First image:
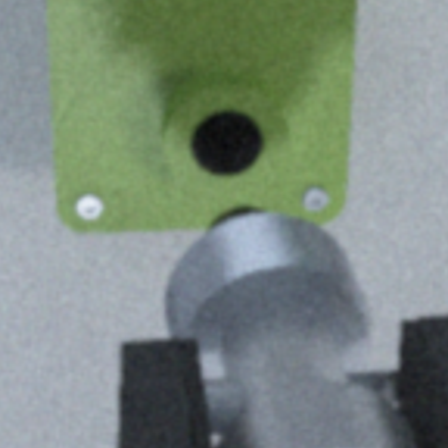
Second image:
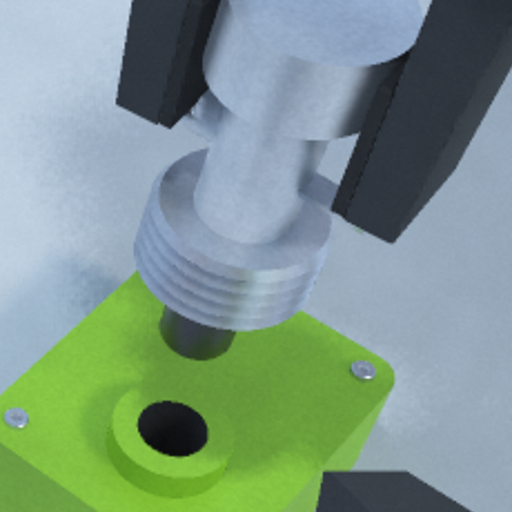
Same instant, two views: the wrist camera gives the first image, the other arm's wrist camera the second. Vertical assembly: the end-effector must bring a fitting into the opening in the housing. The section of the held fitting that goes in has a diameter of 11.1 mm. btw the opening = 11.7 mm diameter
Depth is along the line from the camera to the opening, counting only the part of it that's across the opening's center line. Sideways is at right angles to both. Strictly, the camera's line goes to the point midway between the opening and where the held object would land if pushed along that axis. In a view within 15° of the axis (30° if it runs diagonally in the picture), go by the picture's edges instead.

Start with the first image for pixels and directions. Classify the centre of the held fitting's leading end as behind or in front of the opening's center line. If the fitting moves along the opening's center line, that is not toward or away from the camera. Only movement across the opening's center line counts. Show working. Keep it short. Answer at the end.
The first image: leading end at (242, 238), opening at (227, 143)
The second image: leading end at (194, 333), opening at (172, 428)
Let g be the gap along the axis, d the offset away from the first image's camera, and s the offset to the right in the first image
s ≈ -1.0 mm
In the first image it looks 13.5 mm out along the axis: 0.44 g + 0.9 d = 13.5
In the second image it looks 14.9 mm out along the axis: 0.63 g - 0.77 d - 0.1 s = 14.9
Solving: g = 26.2 mm, d = 2.2 mm
=> behind
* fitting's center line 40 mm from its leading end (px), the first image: (292, 404)
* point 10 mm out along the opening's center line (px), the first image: (233, 171)
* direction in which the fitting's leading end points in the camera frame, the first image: [-0.07, -0.52, 0.85]
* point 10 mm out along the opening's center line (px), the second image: (185, 391)
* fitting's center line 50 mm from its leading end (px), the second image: (290, 88)
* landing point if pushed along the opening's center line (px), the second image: (161, 435)
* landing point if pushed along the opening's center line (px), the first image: (223, 158)
